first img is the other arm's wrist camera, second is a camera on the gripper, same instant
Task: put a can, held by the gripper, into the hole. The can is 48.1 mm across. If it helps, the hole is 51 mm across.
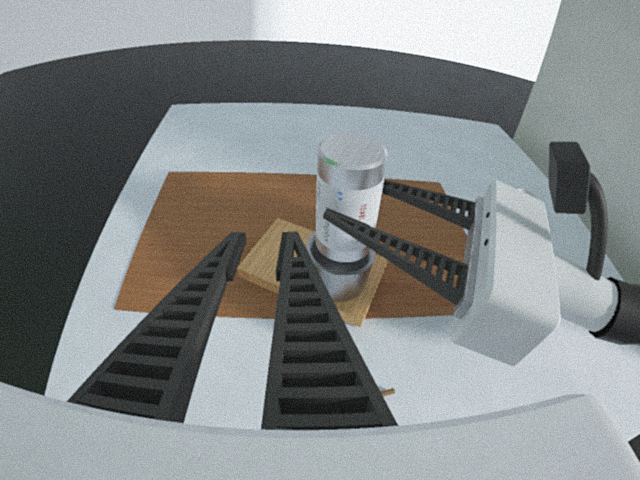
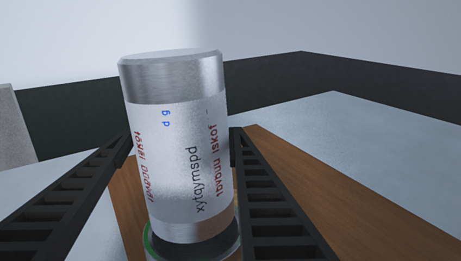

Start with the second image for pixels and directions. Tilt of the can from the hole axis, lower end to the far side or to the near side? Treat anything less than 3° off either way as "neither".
near side

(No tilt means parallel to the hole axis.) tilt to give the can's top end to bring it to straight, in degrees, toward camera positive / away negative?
+4°

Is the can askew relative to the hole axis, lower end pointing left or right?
right

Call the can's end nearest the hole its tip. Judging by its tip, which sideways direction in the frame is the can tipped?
Right

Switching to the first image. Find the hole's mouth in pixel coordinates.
(341, 248)

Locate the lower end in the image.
(343, 242)

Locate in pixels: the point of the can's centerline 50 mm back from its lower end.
(348, 196)

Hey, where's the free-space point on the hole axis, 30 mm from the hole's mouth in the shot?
(346, 222)

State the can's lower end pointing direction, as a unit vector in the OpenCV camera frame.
[-0.02, 0.71, 0.70]

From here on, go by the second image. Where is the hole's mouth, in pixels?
(195, 225)

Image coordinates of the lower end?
(193, 216)

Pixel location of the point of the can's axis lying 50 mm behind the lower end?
(182, 135)

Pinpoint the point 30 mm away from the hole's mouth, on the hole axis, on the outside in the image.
(190, 183)

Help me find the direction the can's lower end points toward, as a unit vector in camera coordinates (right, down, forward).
[0.07, 0.93, 0.35]

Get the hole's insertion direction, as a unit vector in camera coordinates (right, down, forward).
[0.03, 0.91, 0.40]

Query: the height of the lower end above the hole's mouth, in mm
8.2 mm

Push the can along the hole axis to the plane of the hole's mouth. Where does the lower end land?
(194, 227)

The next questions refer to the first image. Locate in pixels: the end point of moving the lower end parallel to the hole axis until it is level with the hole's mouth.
(342, 249)

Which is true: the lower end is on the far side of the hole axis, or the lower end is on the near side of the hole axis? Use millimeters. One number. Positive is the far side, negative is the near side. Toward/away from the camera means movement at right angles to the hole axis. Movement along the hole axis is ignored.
-0.4
